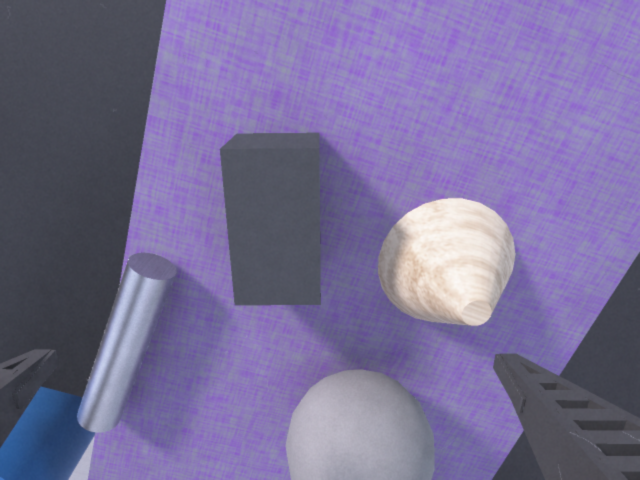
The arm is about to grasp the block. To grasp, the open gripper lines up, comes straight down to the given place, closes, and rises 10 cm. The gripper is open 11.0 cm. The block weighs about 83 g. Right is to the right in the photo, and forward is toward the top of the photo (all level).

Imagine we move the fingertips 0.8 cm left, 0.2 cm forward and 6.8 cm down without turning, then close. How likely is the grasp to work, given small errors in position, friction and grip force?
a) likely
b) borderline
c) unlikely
c

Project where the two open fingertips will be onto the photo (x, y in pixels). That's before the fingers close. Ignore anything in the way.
(131, 243) and (411, 246)

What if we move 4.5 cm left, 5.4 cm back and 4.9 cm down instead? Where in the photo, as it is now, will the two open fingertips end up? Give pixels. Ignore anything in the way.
(41, 391) and (316, 393)

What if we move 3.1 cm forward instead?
(27, 244) and (513, 249)

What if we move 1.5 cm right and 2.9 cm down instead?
(156, 298) and (506, 301)

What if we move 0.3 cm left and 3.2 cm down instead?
(102, 294) and (447, 297)

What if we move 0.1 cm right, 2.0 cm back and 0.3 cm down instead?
(85, 410) and (484, 413)

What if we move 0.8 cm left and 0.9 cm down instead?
(47, 335) and (451, 338)
